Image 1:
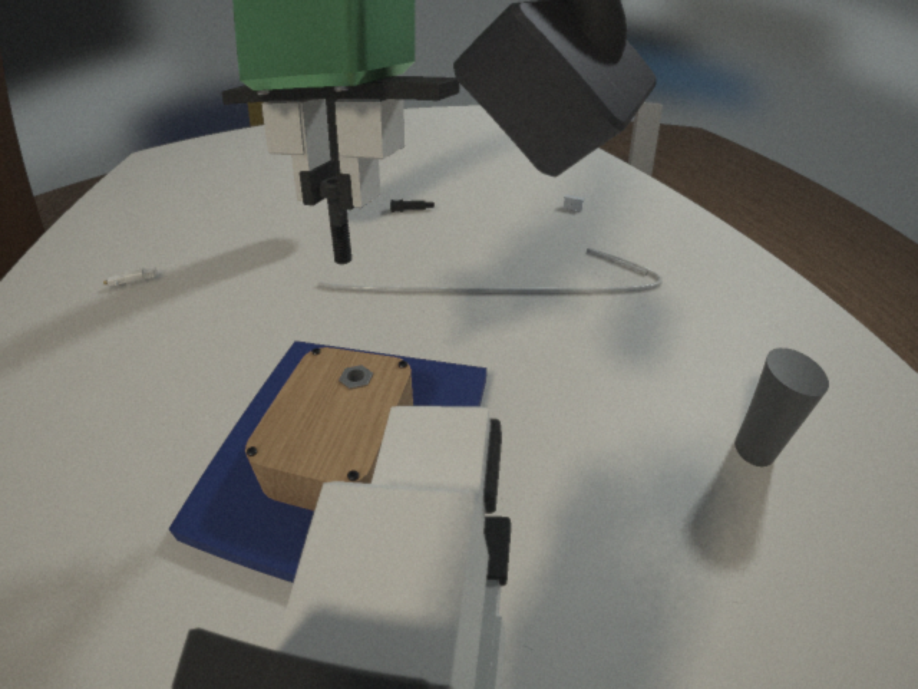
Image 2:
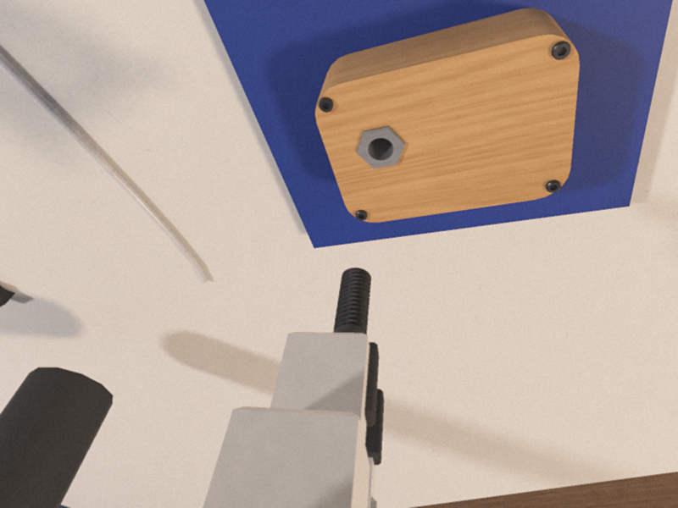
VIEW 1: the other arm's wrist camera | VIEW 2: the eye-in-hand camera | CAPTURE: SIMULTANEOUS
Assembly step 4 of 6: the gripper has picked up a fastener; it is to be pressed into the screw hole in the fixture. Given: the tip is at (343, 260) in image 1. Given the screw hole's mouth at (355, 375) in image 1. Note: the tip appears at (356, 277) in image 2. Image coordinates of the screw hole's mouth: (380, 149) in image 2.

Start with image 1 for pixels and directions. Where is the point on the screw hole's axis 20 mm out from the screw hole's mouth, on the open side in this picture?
(350, 343)
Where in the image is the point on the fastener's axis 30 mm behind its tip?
(336, 195)
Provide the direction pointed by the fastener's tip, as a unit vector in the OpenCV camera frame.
[-0.01, 0.79, 0.62]
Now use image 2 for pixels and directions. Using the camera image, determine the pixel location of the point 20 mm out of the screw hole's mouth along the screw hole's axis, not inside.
(377, 181)
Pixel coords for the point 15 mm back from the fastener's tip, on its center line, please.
(350, 324)
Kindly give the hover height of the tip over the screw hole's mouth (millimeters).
62 mm
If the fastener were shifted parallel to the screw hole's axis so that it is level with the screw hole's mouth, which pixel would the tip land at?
(371, 150)
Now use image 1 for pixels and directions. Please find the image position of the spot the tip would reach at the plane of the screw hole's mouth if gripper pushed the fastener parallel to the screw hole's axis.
(358, 371)
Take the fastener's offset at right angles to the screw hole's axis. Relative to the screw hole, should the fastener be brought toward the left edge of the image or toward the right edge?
It should be brought toward the left edge.
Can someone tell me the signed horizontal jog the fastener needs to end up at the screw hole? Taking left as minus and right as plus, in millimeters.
-2 mm
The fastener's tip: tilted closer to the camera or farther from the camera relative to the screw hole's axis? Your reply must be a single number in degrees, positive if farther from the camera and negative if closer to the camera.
0
